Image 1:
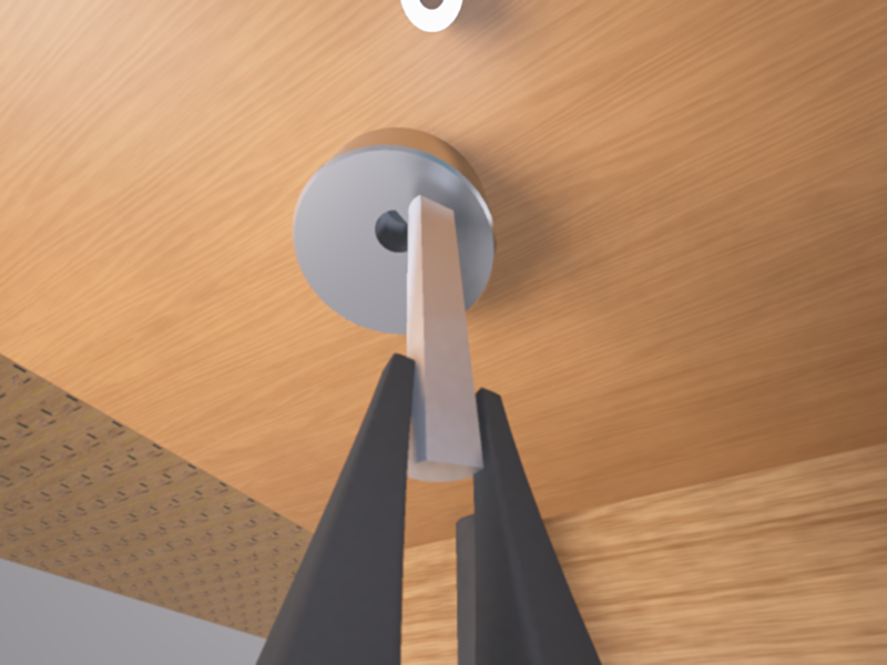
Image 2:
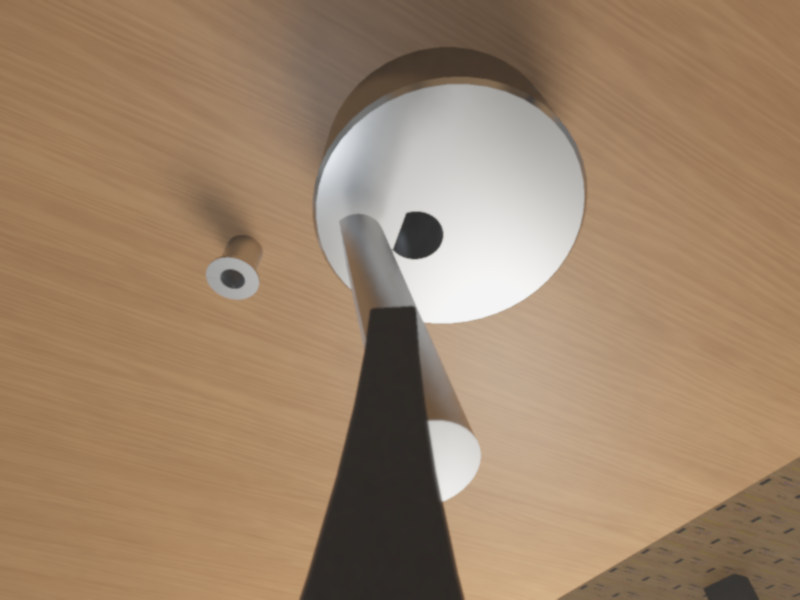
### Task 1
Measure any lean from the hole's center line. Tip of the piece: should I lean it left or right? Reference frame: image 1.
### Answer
Right.

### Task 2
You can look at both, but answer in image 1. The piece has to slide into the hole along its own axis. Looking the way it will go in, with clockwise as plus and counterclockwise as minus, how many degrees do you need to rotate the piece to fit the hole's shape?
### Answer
+22°

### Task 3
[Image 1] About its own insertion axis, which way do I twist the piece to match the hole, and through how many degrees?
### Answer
Clockwise, through 22 degrees.

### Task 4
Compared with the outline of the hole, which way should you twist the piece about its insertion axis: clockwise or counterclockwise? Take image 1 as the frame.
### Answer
Twist it clockwise.

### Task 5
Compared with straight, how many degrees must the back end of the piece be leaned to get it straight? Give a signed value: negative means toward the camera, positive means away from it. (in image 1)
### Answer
-13°

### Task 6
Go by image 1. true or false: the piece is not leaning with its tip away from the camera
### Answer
true

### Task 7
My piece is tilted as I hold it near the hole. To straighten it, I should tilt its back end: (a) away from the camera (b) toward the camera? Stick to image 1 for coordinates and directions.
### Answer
b

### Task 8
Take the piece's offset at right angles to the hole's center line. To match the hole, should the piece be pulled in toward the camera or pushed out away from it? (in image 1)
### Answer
Pushed out

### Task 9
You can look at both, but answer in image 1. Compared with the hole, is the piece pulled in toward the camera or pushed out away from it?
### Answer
Pulled in

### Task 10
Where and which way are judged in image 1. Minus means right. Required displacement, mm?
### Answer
13.4 mm
